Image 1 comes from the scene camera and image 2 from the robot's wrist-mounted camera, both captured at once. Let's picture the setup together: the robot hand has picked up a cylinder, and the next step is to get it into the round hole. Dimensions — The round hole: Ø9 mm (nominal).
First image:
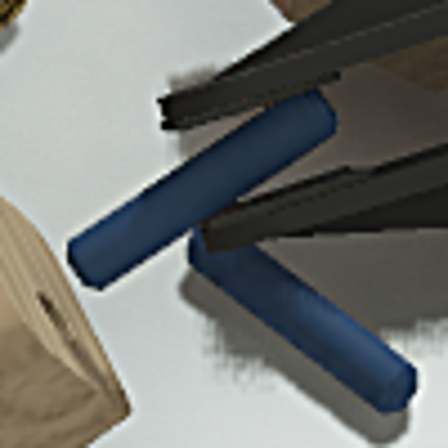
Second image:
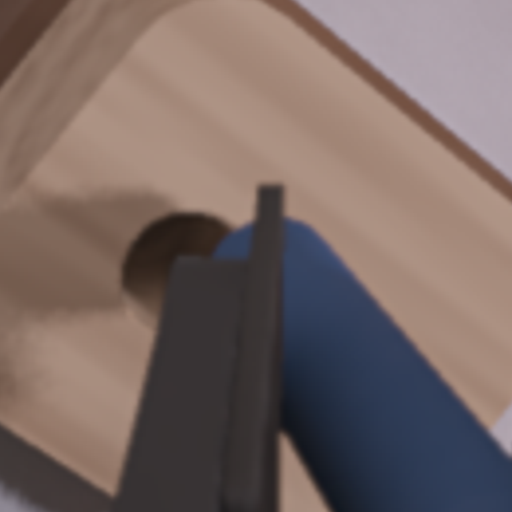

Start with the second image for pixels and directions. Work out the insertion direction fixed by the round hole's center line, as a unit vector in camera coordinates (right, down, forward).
[-0.29, -0.23, 0.93]
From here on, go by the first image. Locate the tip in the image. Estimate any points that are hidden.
(77, 271)
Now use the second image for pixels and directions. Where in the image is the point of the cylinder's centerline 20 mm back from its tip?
(351, 392)
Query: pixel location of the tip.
(266, 272)
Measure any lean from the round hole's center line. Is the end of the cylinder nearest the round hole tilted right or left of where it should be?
right
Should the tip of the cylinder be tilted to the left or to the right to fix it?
The tip should be tilted to the left.
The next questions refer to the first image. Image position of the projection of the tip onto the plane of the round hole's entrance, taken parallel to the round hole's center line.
(39, 298)
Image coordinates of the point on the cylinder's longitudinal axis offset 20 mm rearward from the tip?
(194, 192)
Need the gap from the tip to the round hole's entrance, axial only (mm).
6.6
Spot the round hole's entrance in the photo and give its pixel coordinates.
(57, 318)
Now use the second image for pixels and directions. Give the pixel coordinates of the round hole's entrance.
(186, 276)
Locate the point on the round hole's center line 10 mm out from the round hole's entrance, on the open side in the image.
(220, 327)
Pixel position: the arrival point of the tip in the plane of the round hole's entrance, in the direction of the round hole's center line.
(241, 241)
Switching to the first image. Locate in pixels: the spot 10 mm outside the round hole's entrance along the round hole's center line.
(115, 277)
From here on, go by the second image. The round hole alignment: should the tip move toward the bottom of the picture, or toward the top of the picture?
Down
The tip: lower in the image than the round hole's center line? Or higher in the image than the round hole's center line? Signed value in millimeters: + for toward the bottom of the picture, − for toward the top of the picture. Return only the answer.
-2.1
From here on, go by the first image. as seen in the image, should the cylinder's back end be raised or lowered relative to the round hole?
it should be raised.
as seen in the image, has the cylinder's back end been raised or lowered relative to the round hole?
it's been lowered.
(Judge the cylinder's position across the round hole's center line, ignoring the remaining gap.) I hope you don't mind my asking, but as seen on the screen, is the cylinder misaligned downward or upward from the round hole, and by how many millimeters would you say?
Upward, 3.8 mm
